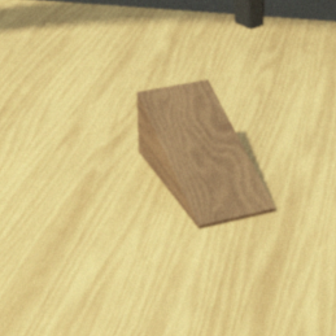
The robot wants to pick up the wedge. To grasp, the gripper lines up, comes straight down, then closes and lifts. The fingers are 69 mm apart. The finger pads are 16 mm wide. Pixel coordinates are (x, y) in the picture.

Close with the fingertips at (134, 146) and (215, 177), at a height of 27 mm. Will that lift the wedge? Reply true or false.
false
